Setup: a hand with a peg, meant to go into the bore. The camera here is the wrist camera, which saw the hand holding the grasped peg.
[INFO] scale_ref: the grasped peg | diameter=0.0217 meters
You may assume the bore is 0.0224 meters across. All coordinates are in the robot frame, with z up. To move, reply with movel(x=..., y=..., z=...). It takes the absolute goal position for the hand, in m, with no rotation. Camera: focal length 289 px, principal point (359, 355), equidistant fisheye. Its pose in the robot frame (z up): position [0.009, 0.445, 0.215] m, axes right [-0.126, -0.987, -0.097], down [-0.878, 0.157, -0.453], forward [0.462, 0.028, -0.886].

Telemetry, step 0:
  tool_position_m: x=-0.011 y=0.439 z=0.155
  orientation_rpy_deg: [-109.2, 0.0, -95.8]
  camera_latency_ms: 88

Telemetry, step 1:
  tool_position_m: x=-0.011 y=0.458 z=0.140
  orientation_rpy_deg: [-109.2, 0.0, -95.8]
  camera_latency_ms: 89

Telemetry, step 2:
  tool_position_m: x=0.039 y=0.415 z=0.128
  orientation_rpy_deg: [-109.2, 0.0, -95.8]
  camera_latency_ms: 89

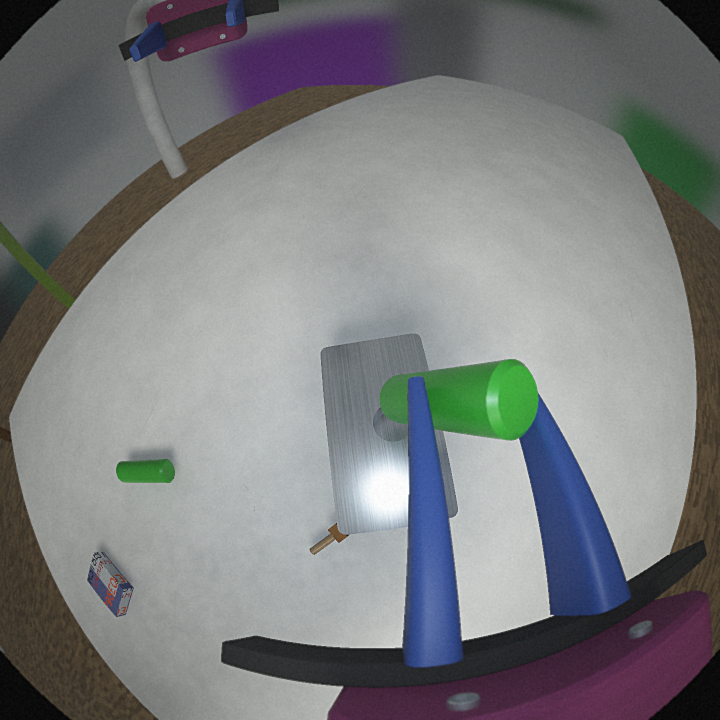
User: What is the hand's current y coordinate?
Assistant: 0.415 m
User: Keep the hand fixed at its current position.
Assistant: movel(x=0.039, y=0.415, z=0.128)
